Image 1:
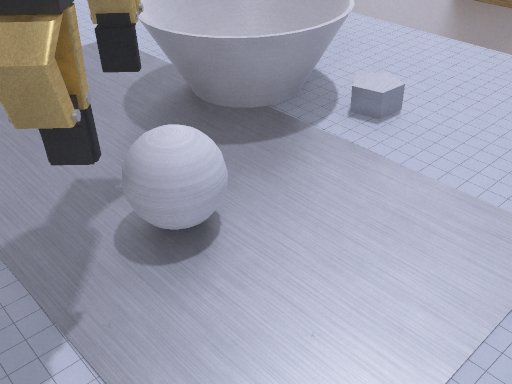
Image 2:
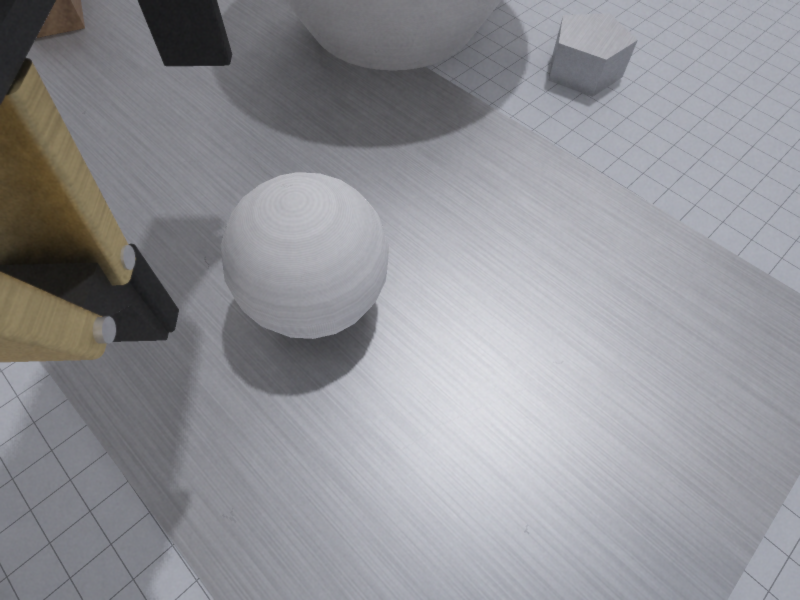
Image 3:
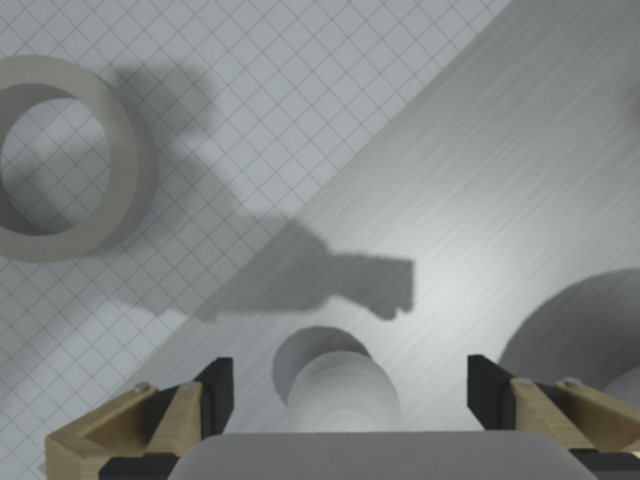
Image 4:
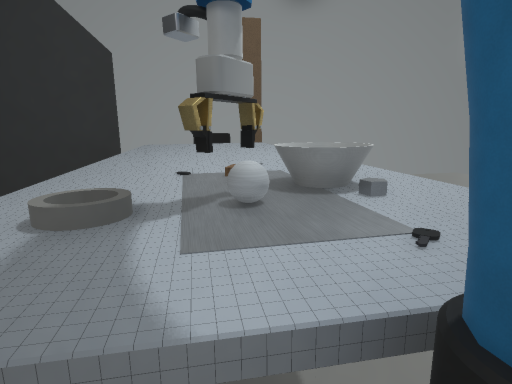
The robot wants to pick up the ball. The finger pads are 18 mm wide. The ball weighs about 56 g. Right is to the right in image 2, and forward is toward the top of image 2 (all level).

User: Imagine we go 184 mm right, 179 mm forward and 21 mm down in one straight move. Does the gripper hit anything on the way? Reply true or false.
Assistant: true
